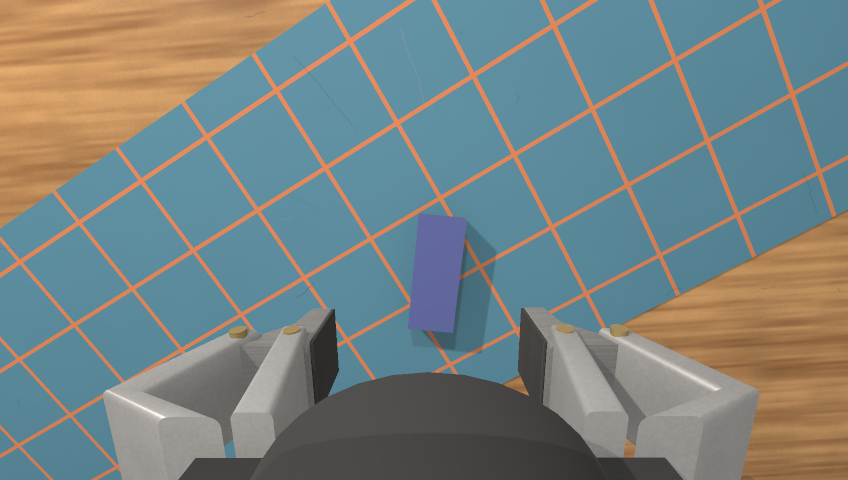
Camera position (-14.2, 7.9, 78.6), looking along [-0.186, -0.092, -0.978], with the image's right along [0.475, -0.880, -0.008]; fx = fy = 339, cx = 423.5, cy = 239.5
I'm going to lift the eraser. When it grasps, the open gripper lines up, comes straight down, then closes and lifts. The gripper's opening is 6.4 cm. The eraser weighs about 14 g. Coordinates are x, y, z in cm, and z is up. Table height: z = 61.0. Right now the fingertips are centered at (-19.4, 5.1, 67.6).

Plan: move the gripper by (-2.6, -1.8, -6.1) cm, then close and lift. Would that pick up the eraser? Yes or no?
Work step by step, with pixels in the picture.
Open fingertips: (374, 337) and (491, 337)
Their height above the table: 0.5 cm
Way in: clear.
The fingers overlap it by 0.8 cm from their tips.
Width at the pads: 2.3 cm
Once gripped, the pads press on it head-on.
Weight: about 14 g
Center of mass: (435, 273), 2.8 cm horizontally from the middle of where it's gripped
The pads can hold that.
Answer: Yes
